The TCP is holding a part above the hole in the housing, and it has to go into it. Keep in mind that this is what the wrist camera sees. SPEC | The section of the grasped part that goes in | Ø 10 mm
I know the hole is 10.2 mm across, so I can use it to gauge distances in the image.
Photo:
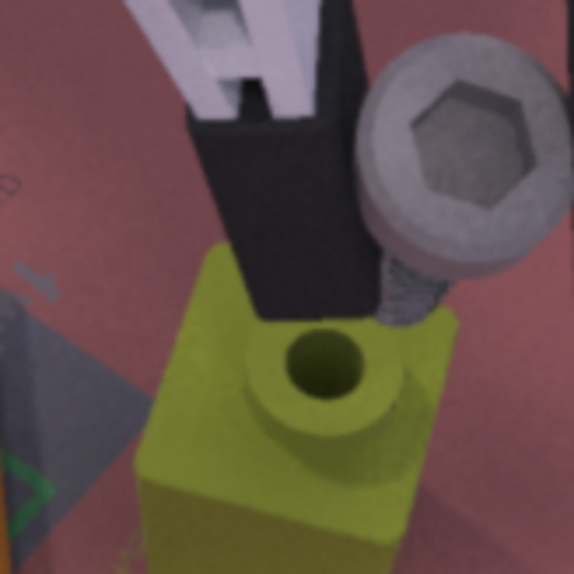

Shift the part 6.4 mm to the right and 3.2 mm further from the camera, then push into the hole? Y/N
No. That move goes the wrong way. Swing the part's upper end 20° further from the camera, pivoting on its tip. Move the part 6.4 mm to the left and 3.2 mm further from the camera. Then guide it straight in.

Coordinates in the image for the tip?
(397, 284)

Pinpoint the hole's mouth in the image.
(325, 363)

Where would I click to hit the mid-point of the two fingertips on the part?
(478, 232)

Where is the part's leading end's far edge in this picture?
(406, 241)

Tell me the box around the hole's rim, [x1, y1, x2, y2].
[284, 328, 365, 400]

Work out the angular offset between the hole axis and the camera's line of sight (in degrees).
26

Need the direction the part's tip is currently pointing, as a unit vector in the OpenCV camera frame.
[-0.21, -0.01, 0.98]

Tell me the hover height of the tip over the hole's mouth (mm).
29.3

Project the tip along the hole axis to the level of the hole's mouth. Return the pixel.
(370, 396)
